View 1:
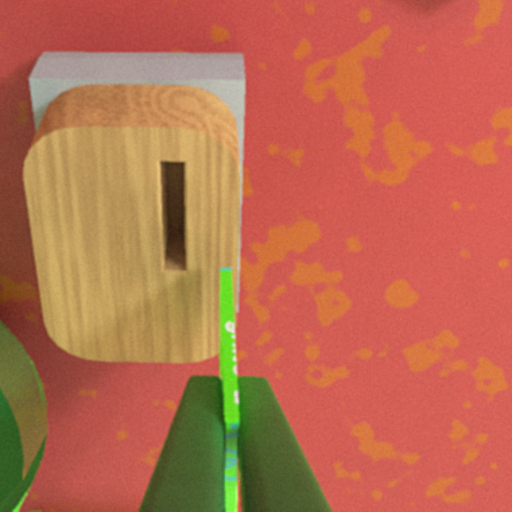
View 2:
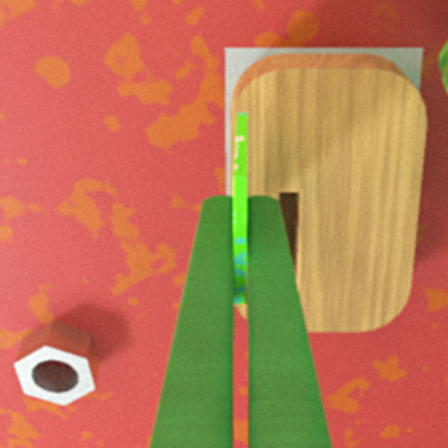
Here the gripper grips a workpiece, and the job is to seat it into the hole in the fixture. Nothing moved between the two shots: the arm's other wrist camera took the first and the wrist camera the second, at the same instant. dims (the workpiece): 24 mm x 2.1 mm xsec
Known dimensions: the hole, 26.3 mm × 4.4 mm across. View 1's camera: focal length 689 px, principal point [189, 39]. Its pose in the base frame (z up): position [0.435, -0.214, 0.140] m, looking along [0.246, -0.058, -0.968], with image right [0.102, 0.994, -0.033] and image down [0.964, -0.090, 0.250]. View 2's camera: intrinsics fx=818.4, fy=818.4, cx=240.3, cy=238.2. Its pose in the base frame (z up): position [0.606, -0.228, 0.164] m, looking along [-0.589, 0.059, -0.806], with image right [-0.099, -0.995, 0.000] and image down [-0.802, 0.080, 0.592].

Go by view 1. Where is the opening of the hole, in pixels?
[173, 219]

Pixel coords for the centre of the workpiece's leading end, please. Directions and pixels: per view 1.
[225, 315]

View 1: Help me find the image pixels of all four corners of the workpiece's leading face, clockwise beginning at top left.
[220, 266], [231, 266], [229, 360], [219, 360]

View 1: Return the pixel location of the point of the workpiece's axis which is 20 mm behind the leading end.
[228, 406]

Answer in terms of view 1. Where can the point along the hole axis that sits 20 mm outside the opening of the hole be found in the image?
[166, 303]

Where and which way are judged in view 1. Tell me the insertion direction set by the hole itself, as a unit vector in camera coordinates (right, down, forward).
[0.03, -0.44, 0.90]

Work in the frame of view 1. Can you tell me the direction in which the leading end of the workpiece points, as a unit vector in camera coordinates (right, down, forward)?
[0.02, -0.40, 0.92]

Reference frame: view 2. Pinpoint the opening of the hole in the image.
[288, 249]

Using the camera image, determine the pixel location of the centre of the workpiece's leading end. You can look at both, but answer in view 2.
[242, 169]

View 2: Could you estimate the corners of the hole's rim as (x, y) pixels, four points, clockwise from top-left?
[279, 192], [300, 192], [296, 302], [276, 302]

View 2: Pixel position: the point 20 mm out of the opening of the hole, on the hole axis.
[293, 293]

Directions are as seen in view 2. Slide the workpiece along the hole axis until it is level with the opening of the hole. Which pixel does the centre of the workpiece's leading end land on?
[242, 162]

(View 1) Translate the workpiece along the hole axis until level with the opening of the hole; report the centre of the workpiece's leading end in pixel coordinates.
[224, 297]

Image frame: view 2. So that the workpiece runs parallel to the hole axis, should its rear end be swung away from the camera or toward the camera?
Toward

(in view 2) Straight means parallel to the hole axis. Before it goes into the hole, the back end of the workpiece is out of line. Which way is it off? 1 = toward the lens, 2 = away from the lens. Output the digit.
2

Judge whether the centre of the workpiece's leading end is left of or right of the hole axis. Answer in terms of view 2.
Left

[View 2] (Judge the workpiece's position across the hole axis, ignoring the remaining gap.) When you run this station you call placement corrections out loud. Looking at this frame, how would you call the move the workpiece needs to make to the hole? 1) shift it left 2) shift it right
2

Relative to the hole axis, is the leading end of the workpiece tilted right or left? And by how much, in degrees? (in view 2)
Right, 1°

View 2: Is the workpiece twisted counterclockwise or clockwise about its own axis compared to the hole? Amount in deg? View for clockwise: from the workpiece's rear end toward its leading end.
0°

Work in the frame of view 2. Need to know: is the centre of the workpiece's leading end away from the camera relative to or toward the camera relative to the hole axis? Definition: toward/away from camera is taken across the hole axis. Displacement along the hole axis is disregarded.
Toward

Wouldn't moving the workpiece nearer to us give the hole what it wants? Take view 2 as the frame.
No

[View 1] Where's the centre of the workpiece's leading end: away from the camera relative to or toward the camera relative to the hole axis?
Away

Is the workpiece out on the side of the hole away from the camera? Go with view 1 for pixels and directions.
Yes
